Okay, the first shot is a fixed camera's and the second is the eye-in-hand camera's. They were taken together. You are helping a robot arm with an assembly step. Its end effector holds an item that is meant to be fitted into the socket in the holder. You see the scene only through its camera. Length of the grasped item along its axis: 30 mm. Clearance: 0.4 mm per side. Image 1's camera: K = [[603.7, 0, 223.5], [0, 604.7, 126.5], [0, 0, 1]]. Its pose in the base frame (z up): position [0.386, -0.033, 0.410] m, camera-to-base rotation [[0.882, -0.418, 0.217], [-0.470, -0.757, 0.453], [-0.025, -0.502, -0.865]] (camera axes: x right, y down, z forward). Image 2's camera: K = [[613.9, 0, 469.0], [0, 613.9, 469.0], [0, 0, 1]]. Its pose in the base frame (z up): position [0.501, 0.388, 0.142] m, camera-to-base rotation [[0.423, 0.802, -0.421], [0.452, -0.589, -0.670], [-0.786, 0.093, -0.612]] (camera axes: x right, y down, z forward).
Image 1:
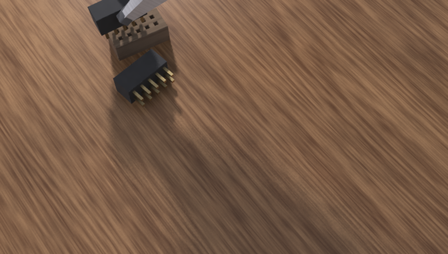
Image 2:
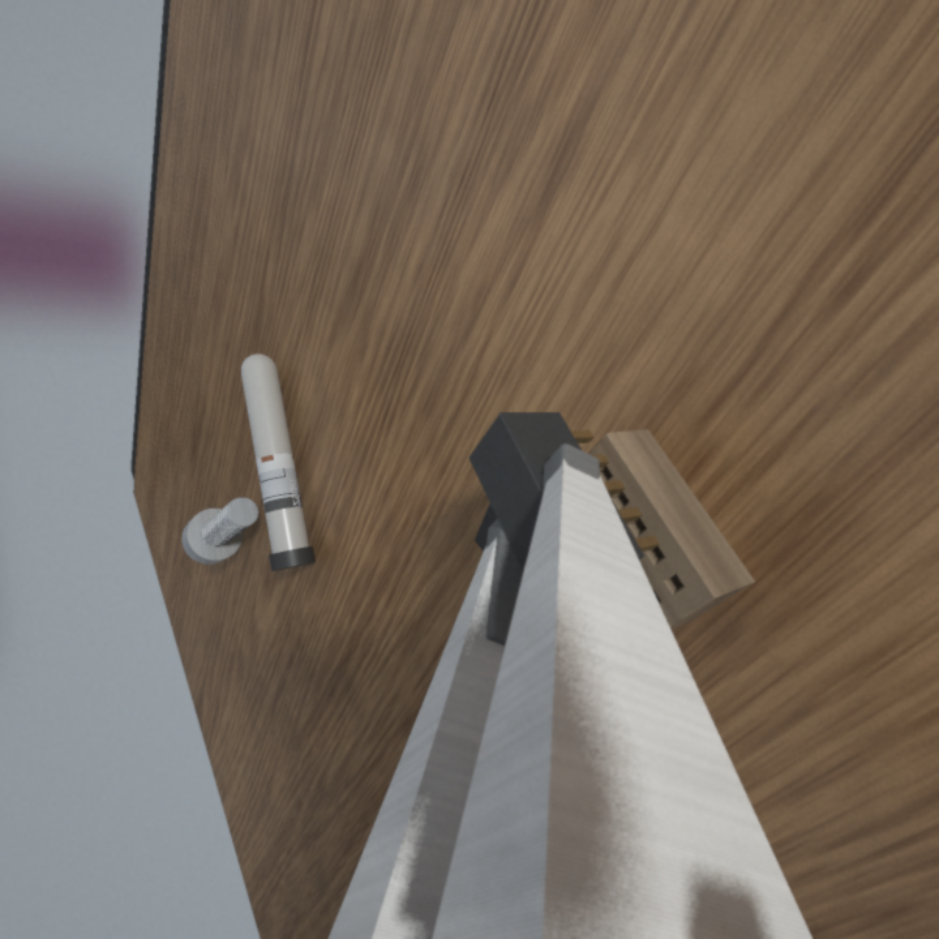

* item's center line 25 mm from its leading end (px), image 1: [116, 6]
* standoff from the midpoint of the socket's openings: 3 mm
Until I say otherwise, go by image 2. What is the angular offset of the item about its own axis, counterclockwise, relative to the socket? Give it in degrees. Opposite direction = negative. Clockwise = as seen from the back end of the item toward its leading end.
0.7
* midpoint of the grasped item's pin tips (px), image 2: [610, 496]
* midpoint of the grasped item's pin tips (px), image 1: [123, 26]
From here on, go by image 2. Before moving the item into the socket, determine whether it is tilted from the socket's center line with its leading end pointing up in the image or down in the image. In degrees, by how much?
down, 2.6°
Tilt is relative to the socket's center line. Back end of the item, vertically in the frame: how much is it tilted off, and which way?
2.6°, up
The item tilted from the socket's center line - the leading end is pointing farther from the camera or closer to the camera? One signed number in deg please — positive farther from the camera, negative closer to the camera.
-2.5
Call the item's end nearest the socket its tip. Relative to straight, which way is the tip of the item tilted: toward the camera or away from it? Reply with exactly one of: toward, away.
toward
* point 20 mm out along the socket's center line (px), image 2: [573, 548]
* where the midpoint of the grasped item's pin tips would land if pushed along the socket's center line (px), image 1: [123, 28]
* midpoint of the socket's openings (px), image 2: [627, 534]
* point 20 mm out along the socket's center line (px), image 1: [132, 11]
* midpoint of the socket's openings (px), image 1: [136, 27]
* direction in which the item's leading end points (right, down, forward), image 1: [0.07, 0.46, 0.89]
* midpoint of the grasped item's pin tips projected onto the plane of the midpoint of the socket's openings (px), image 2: [618, 494]
